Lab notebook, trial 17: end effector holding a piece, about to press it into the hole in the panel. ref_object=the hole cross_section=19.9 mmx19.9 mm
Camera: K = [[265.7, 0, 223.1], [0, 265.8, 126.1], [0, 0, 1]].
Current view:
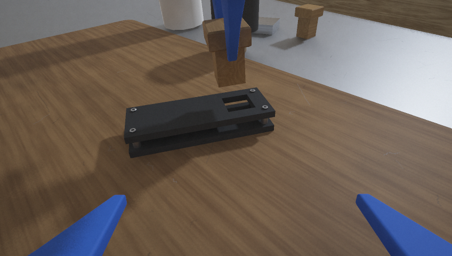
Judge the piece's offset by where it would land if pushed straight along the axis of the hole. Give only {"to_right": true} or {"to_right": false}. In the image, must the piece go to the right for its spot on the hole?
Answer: {"to_right": true}

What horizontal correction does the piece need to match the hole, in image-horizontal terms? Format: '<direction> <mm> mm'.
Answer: right 5.7 mm
